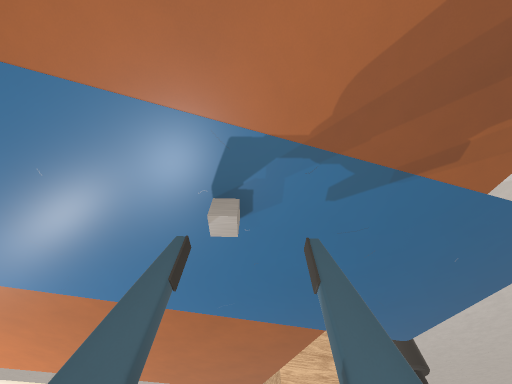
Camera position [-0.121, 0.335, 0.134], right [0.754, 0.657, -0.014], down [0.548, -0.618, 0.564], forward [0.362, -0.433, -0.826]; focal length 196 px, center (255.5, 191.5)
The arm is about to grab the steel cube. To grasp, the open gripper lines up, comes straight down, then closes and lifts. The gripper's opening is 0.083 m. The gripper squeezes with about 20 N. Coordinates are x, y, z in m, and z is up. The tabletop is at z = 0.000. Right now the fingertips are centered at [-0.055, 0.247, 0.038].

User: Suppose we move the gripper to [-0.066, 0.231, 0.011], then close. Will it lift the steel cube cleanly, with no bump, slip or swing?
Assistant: Yes
